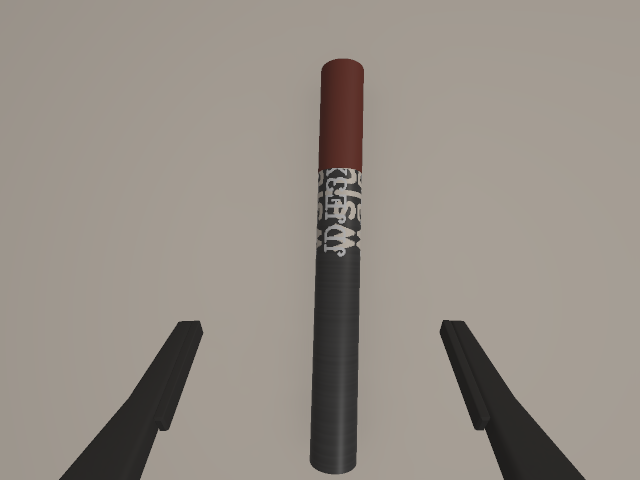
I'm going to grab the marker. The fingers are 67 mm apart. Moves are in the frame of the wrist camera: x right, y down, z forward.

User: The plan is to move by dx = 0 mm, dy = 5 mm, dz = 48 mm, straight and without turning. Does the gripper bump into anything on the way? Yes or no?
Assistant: Yes
